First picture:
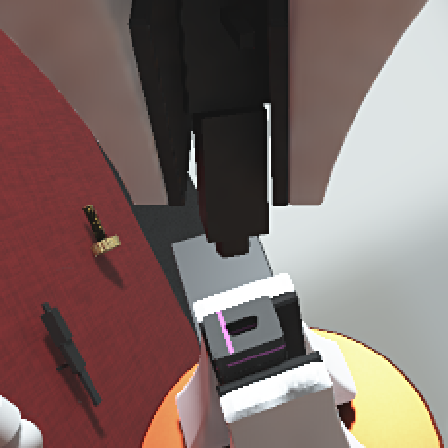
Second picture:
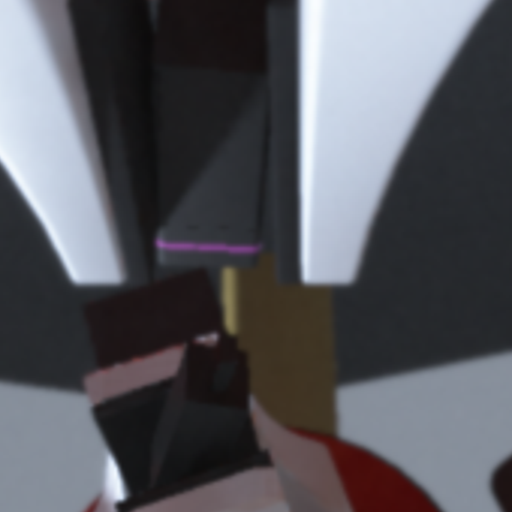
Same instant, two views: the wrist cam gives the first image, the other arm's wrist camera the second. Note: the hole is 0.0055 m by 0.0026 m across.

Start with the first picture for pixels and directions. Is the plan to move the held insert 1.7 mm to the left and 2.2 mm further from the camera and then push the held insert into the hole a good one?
Not yet. Swing the held insert's rear end 10 degrees to the left and 13 degrees nearer to the camera, pivoting on its tip. Then make that move, and push it straight in.
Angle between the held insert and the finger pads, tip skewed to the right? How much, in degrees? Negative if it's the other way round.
0
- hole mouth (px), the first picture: (242, 326)
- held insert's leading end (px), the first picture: (234, 252)
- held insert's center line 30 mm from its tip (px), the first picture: (225, 46)
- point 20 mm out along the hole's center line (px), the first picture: (220, 247)
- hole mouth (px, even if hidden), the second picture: (210, 212)
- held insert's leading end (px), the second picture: (229, 347)
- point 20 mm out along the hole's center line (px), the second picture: (207, 329)
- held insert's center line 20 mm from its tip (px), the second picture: (185, 457)
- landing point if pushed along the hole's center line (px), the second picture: (236, 227)
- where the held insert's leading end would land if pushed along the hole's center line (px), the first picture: (255, 334)
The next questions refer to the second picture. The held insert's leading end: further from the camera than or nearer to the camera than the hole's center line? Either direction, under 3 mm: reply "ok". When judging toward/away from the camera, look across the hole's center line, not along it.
ok
